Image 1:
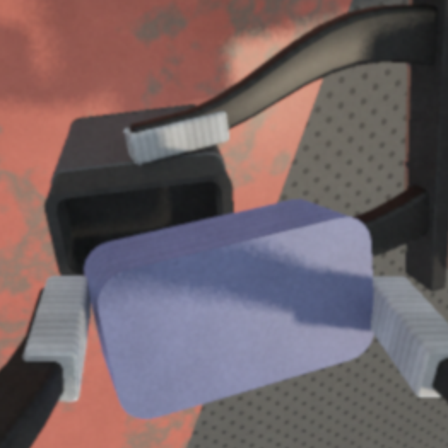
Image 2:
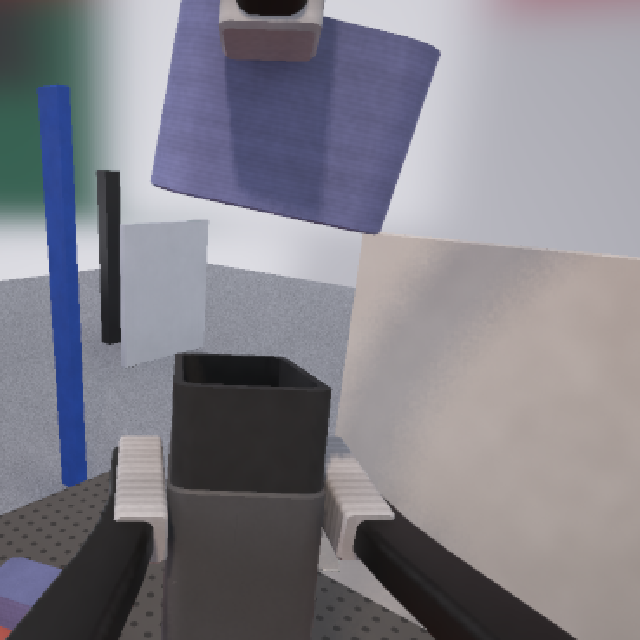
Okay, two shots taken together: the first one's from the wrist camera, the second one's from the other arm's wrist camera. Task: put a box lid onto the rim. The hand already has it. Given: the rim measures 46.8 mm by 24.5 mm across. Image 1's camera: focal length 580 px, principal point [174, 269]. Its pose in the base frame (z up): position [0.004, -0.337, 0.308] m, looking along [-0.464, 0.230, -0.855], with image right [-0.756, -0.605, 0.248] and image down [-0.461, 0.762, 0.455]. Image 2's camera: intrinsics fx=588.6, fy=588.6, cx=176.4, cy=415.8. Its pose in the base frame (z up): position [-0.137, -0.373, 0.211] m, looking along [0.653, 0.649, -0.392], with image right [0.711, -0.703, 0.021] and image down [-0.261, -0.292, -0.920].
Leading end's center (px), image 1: [212, 285]
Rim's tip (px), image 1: [143, 229]
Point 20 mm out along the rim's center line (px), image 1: [144, 266]
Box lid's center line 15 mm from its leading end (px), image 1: [238, 310]
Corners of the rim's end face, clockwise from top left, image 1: [40, 195], [232, 172], [237, 261], [60, 282]
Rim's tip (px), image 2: [239, 367]
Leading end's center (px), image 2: [248, 194]
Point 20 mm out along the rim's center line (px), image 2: [246, 257]
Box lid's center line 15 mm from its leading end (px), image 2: [274, 85]
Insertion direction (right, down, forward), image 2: [-0.04, 0.98, 0.21]
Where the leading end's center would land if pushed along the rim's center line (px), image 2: [237, 378]
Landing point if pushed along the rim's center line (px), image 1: [198, 229]
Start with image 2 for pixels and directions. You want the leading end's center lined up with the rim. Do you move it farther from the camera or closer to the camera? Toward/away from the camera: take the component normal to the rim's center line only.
Farther
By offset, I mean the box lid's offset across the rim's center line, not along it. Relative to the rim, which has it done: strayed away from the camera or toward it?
toward
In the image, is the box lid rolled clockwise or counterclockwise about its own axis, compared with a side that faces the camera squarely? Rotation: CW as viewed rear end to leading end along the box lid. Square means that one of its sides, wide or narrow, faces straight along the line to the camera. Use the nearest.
Counterclockwise
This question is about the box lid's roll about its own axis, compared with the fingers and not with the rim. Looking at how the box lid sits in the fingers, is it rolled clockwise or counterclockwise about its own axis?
Counterclockwise
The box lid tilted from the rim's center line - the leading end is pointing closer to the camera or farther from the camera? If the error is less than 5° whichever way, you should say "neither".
Farther
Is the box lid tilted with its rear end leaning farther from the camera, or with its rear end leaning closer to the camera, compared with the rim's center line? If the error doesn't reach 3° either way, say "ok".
Closer
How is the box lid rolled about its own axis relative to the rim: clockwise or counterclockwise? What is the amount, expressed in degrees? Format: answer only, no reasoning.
Counterclockwise, 2°
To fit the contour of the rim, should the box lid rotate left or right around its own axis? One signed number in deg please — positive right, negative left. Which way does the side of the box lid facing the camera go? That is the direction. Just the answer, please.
-2
